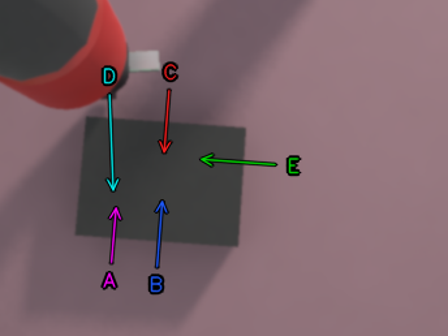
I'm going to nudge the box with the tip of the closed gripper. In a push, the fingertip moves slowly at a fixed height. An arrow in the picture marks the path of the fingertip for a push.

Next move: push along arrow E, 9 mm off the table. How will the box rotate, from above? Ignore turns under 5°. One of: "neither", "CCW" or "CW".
CCW
